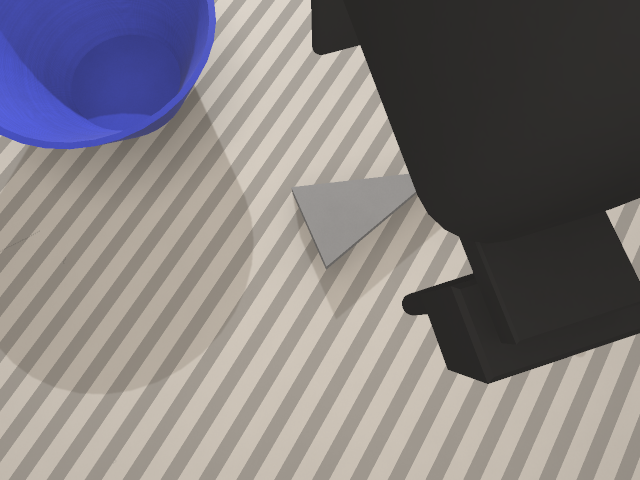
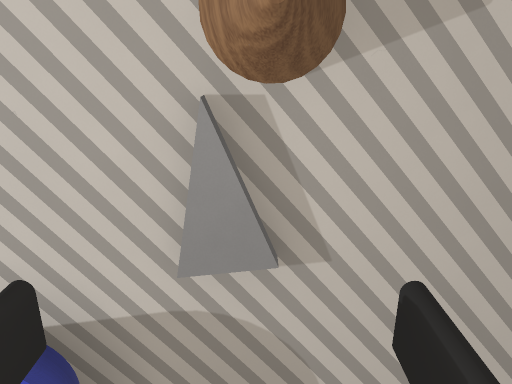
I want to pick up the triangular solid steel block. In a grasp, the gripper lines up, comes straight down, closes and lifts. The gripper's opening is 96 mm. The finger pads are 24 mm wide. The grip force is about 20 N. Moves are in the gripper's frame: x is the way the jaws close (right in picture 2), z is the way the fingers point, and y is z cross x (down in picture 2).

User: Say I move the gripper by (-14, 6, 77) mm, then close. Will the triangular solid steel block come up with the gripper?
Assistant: Yes.

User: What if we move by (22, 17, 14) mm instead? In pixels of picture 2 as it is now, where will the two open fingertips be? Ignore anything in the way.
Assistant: (142, 332) and (439, 333)
